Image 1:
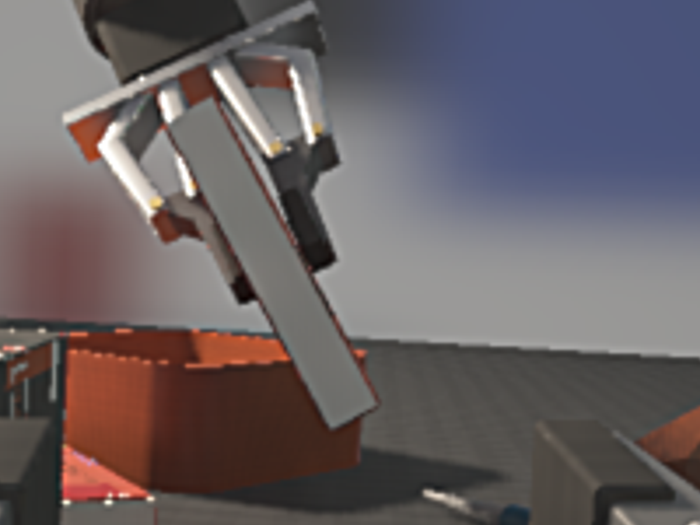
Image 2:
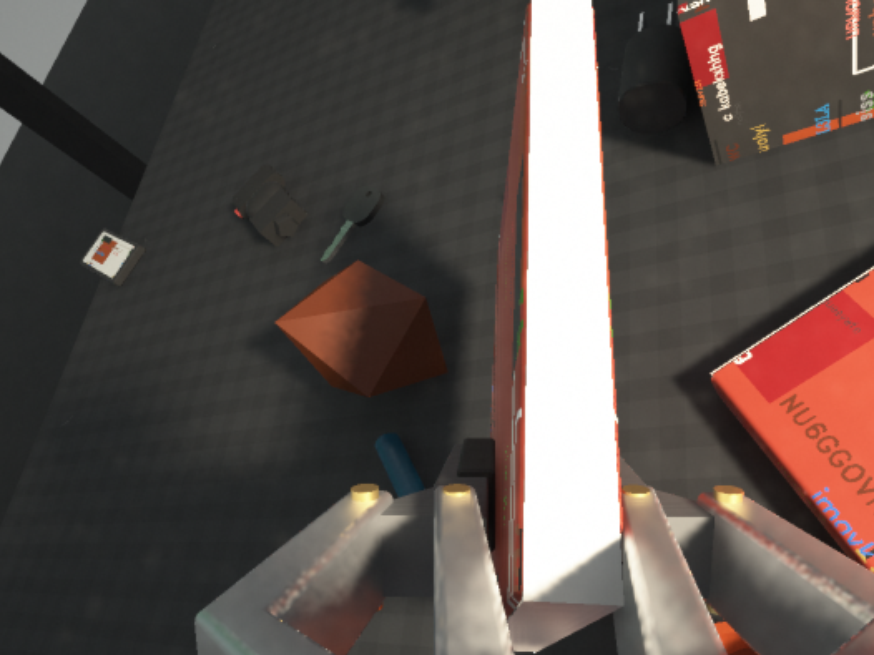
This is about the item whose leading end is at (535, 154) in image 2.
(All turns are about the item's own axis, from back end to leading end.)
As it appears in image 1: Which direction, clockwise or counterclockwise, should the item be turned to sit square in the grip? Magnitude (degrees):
4 deg clockwise
